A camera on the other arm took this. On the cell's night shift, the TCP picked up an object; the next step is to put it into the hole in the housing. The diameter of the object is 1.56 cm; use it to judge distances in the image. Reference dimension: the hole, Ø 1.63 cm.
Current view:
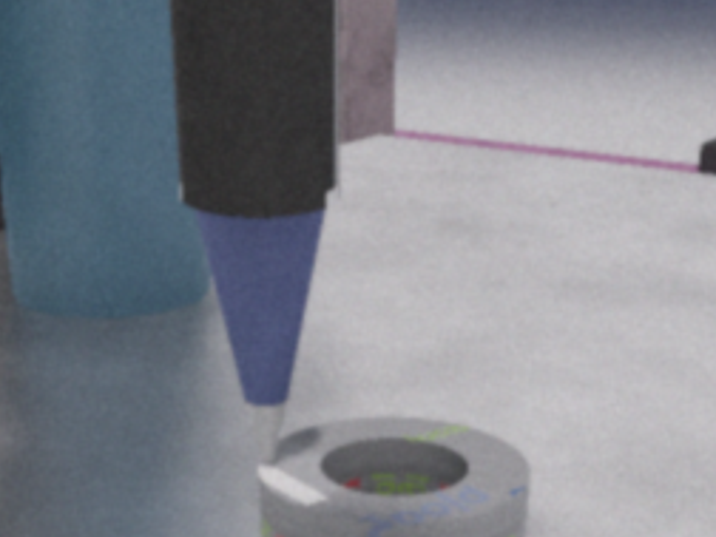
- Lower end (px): [267, 458]
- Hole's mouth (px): [394, 465]
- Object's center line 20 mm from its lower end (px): [262, 281]
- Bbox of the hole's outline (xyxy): [320, 437, 468, 496]
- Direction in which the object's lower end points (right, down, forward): [-0.01, 0.87, 0.49]
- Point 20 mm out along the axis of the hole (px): [398, 286]
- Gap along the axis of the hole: 1 mm
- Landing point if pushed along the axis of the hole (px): [267, 465]
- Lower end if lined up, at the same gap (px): [394, 458]
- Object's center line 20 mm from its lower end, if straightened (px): [263, 277]

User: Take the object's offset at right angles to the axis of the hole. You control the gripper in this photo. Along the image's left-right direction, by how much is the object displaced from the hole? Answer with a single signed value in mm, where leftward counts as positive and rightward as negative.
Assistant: +14 mm

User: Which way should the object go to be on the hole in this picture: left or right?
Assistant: right
